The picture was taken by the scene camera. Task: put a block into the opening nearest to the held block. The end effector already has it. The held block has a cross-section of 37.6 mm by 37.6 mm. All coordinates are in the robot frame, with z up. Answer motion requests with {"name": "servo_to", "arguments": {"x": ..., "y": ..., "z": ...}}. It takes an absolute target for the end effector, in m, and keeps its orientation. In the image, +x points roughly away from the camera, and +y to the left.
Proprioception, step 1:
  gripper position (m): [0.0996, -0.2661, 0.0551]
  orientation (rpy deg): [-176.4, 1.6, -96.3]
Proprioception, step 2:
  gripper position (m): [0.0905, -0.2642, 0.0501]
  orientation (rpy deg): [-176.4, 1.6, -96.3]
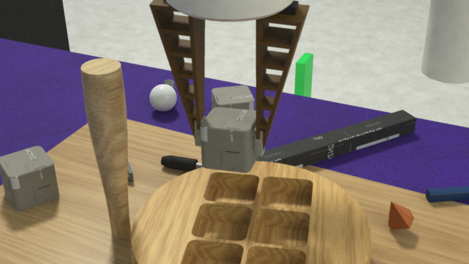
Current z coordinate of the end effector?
0.0501 m

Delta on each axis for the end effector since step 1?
[-0.0091, 0.0019, -0.0050]
